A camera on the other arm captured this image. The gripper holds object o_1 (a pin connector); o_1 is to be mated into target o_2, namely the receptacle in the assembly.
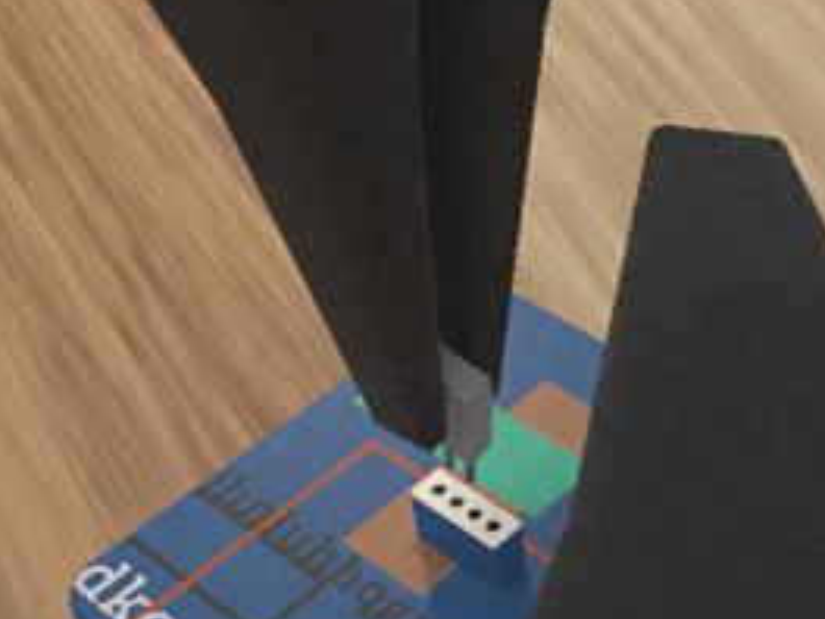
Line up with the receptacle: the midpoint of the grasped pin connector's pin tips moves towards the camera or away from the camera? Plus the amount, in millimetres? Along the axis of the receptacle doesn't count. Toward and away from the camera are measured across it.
3 mm towards

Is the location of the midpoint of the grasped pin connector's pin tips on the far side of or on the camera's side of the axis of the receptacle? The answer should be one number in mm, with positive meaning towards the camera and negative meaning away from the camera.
-3

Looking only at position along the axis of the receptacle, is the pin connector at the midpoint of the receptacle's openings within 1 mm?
No

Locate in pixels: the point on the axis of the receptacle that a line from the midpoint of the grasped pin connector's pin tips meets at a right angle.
(460, 468)

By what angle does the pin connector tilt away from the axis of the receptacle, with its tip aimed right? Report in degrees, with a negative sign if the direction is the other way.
-3

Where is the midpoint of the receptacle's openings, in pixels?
(465, 507)

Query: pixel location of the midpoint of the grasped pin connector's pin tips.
(440, 457)

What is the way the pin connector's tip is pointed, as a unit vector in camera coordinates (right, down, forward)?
[-0.07, 0.54, 0.84]

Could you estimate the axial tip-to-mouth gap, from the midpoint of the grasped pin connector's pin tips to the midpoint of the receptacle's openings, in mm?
8

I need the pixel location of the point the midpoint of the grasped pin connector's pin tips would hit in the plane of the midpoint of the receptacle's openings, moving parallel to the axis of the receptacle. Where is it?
(446, 497)

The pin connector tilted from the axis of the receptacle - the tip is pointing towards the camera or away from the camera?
Away

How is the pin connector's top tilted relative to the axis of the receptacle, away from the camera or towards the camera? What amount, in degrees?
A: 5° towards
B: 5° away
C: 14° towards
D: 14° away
C

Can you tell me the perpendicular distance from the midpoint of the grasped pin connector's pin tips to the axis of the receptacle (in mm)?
4
